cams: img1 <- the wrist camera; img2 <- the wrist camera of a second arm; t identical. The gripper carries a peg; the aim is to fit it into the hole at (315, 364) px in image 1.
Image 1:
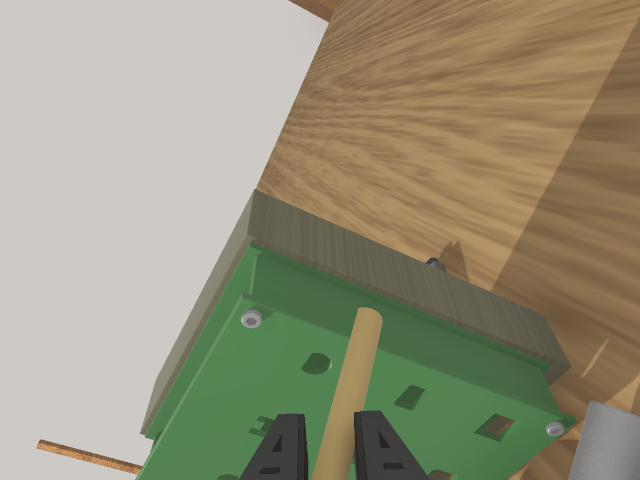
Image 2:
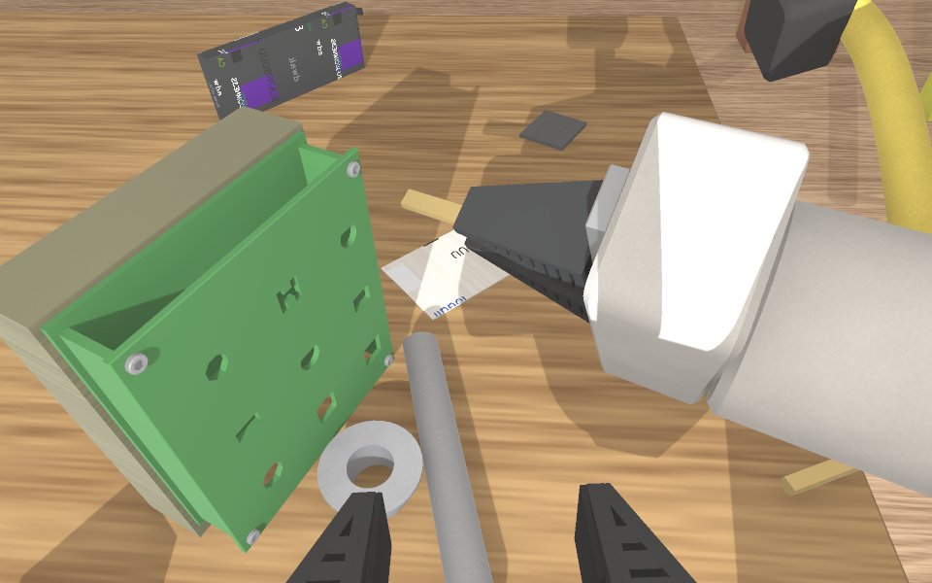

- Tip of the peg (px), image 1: [367, 318]
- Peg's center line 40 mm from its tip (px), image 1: [332, 457]
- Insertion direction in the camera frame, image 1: [-0.01, -0.57, 0.82]
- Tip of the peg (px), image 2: [407, 198]
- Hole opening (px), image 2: [348, 236]
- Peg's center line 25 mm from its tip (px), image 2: [452, 213]
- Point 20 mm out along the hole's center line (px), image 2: [392, 251]
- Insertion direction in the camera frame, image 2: [-0.88, -0.32, 0.34]
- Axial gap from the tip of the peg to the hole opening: 8 mm
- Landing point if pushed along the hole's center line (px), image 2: [390, 193]
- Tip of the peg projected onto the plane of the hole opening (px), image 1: [364, 297]
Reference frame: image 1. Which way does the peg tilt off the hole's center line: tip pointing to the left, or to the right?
Right
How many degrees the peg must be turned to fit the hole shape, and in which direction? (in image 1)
30° clockwise
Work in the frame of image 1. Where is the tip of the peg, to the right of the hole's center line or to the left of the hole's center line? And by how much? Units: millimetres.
Right, 16 mm
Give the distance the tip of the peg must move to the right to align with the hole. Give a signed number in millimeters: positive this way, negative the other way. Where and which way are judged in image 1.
-16
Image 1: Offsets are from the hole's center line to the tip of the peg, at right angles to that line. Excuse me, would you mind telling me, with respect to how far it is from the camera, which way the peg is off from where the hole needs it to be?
Too near the camera
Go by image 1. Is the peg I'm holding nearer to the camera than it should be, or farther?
It's nearer than it should be.
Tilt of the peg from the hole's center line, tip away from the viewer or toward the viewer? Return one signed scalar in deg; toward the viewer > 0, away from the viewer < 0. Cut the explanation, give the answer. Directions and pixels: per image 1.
5
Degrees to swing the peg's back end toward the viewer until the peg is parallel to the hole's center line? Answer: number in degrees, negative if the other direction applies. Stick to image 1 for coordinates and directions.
5
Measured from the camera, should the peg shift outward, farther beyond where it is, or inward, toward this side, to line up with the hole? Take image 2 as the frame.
Inward
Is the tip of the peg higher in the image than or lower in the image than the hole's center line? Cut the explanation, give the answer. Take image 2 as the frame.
Higher
